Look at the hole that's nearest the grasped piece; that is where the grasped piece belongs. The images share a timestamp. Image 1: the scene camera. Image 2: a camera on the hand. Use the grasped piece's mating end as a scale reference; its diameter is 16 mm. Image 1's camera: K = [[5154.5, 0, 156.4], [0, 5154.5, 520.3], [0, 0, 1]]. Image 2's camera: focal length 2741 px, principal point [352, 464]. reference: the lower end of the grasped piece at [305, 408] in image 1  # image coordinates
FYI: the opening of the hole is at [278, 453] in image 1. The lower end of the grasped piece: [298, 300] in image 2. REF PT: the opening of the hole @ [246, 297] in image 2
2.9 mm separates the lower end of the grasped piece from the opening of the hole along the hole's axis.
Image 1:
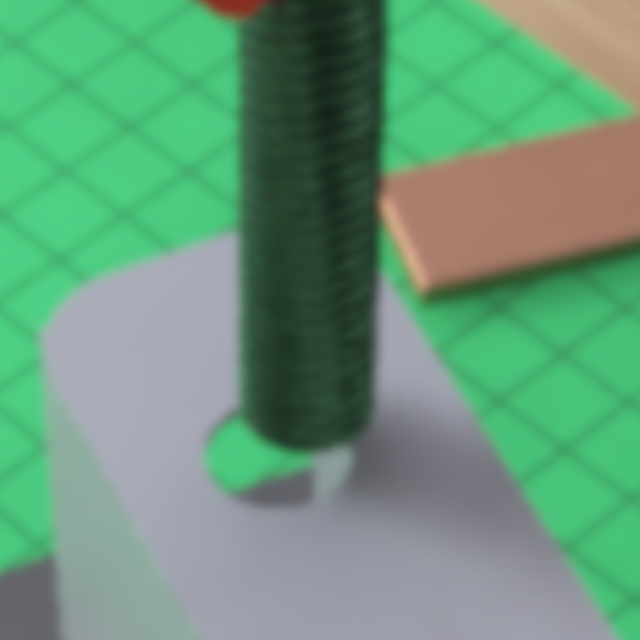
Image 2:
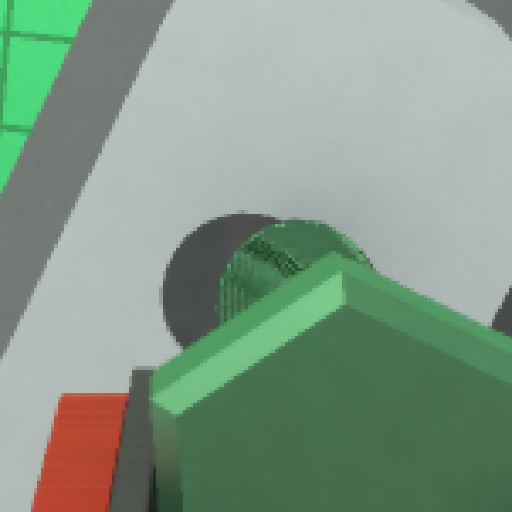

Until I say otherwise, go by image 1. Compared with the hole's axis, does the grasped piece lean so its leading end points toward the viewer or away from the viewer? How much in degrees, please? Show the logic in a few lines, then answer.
Leading end at [305, 408]
50 mm back along its center line: [312, 69]
If it were straight, that would be at [300, 87]
The difference has a component of 17.8 px away from the viewer
At about 6.68 px/mm, that's 17.8 / 6.68 = 2.7 mm
Its rear end leans asin(2.7 / 50) = 3° that way, so its leading end points toward the viewer
Answer: Toward, 3 degrees

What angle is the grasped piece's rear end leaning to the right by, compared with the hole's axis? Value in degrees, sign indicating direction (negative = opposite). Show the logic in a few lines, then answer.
Leading end at [305, 408]
50 mm back along its center line: [312, 69]
If it were straight, that would be at [300, 87]
The difference has a component of 13.2 px to the right
At about 9.55 px/mm, that's 13.2 / 9.55 = 1.4 mm
Its rear end leans asin(1.4 / 50) = 2° that way, so its leading end points to the left
Answer: 2

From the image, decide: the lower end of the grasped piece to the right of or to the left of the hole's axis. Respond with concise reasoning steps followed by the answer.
Leading end at [305, 408], hole at [278, 453]
Gap along the axis ≈ 2.9 mm
Pushed straight in, it lands at [306, 425]
Its miss has a component of 28.5 px to the right
Scale that way ≈ 8.93 px/mm
Offset = 28.5 / 8.93 = 3.2 mm
Answer: Right

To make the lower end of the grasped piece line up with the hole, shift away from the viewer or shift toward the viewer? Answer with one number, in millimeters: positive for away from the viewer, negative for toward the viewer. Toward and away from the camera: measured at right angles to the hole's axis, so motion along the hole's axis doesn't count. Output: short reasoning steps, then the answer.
Leading end at [305, 408], hole at [278, 453]
Gap along the axis ≈ 2.9 mm
Pushed straight in, it lands at [306, 425]
Its miss has a component of 26.6 px away from the viewer
Scale that way ≈ 6.65 px/mm
Offset = 26.6 / 6.65 = 4.0 mm
Answer: -4.0
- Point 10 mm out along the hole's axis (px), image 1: [276, 392]
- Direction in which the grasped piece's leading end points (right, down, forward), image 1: [0.01, 0.69, 0.72]
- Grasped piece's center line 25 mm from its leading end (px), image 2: [310, 339]
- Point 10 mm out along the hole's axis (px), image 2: [242, 313]
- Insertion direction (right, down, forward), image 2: [0.00, -0.21, 0.98]
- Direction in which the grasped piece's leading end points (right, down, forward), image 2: [-0.06, -0.19, 0.98]
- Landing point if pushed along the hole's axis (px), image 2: [299, 296]

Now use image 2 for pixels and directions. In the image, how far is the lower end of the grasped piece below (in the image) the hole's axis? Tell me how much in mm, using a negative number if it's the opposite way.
-0.1
